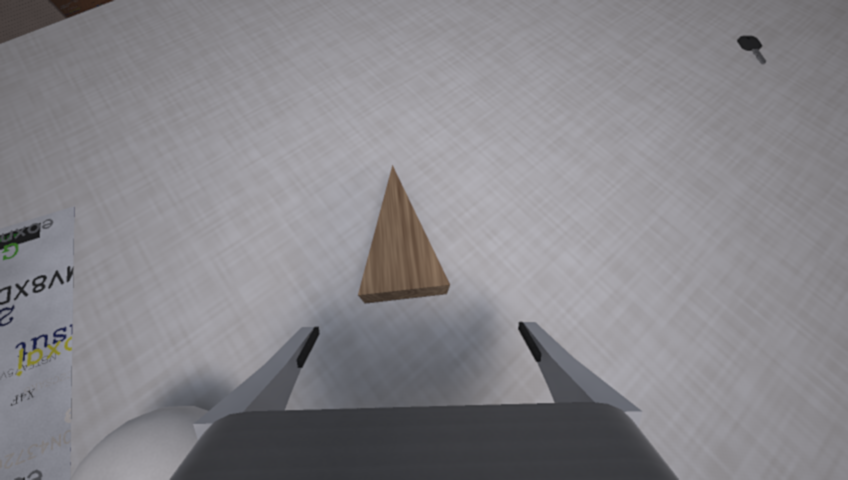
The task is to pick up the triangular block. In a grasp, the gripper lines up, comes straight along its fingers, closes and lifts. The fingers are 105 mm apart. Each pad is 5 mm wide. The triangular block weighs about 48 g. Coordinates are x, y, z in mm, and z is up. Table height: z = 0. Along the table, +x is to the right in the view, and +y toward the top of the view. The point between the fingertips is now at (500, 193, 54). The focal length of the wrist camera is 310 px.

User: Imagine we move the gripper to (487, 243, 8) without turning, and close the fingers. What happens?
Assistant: It's held firmly, and lifts cleanly.

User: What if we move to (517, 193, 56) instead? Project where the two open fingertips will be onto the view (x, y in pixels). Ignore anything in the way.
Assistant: (351, 329) and (551, 324)

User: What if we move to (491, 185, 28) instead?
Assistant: (316, 350) and (492, 345)

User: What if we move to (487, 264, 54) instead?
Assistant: (313, 209) and (483, 207)
